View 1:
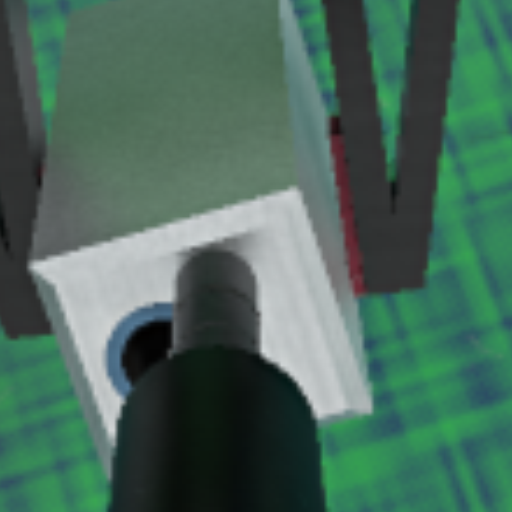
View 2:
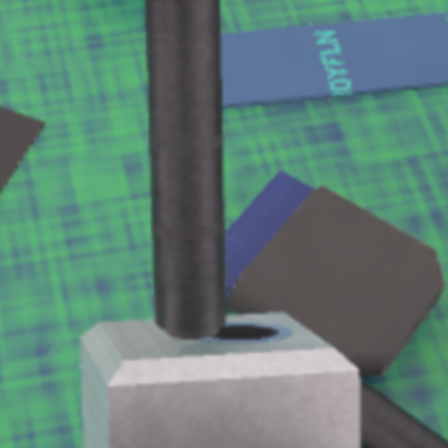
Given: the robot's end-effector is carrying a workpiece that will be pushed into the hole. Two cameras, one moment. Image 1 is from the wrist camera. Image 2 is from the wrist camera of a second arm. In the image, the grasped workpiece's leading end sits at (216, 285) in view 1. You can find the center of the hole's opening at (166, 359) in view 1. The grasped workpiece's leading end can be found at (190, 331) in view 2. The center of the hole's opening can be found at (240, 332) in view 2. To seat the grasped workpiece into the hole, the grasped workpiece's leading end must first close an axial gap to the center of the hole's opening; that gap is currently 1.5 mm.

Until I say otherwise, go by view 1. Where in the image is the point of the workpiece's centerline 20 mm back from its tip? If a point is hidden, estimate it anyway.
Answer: (216, 384)
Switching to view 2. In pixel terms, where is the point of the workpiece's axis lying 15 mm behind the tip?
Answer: (186, 161)
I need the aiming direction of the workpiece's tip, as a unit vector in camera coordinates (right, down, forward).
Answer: [0.03, 0.98, 0.17]
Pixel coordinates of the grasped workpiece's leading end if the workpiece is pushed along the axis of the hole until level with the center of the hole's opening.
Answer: (191, 349)
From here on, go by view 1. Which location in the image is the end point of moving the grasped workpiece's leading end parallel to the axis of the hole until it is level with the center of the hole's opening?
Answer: (215, 276)
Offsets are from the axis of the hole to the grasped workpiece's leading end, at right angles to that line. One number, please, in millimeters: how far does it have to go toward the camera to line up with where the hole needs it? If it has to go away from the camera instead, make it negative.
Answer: -7 mm
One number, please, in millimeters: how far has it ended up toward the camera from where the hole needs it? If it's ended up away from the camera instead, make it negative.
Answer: +7 mm
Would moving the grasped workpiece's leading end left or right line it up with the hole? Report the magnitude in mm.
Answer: 4 mm left
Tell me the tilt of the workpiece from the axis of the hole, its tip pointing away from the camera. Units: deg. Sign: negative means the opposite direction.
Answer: 5.7
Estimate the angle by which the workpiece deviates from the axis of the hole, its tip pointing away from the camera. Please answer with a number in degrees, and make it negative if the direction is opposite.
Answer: 5.7
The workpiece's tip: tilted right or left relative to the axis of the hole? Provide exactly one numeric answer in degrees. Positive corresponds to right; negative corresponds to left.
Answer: 0.4
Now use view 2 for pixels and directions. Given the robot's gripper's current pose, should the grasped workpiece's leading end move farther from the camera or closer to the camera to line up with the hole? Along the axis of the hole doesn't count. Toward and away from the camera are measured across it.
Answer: farther
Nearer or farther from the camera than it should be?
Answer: nearer
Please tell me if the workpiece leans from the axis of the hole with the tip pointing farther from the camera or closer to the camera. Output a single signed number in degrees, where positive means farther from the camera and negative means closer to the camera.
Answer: 5.7
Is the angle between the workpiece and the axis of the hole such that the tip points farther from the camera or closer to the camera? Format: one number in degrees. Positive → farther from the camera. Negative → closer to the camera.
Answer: 5.7
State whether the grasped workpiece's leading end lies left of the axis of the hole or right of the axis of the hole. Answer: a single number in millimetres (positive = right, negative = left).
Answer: -4
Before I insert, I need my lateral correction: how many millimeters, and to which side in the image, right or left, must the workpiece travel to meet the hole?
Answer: 4 mm, right
